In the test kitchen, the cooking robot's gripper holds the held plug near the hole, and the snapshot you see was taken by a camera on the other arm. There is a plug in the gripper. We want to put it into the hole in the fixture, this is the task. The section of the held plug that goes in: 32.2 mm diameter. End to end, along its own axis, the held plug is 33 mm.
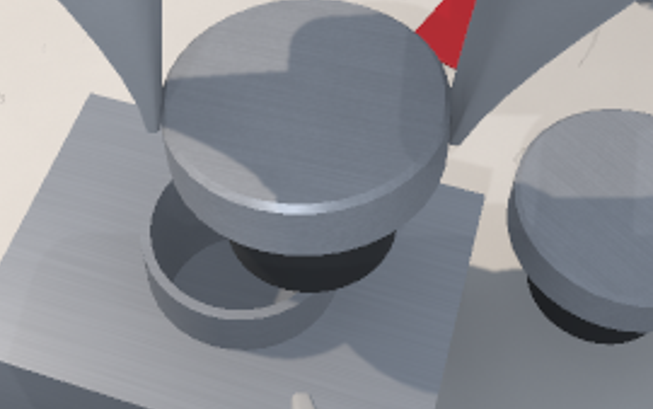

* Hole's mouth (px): [241, 226]
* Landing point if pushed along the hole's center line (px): [311, 229]
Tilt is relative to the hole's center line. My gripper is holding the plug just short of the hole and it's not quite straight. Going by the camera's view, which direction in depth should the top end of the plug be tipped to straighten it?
Toward the camera
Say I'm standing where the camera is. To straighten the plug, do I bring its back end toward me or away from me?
Toward
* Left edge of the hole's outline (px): [150, 227]
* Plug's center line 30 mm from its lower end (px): [304, 104]
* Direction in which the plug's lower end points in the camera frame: [0.07, 0.69, 0.72]
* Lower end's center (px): [311, 219]
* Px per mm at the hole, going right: 5.6
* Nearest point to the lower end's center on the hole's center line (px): [241, 216]
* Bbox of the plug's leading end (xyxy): [226, 154, 396, 292]
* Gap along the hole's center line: 3.4 mm
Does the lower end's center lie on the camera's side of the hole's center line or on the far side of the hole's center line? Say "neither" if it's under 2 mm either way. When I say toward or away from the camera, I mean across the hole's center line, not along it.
neither
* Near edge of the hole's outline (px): [241, 310]
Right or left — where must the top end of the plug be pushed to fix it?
It must be pushed to the right.
